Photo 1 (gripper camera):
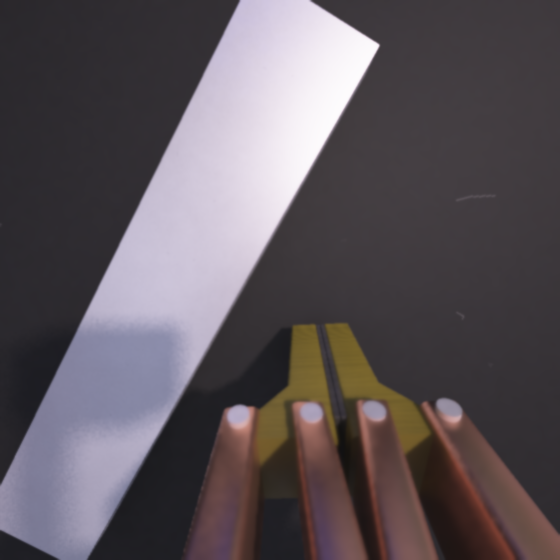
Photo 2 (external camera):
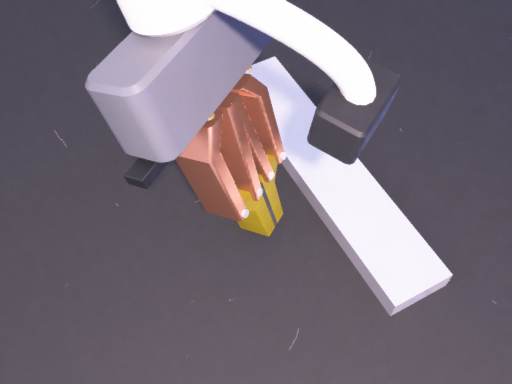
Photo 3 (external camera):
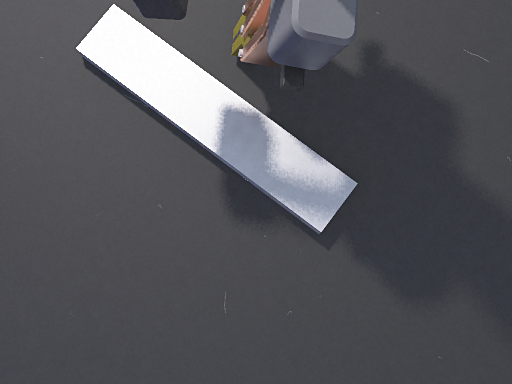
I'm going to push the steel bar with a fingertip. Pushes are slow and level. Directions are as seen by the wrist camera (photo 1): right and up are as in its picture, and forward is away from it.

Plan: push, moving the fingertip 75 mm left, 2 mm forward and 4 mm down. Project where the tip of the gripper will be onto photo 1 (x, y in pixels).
(106, 359)

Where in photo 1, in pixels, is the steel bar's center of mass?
(164, 308)

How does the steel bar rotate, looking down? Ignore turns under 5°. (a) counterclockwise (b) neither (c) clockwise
c
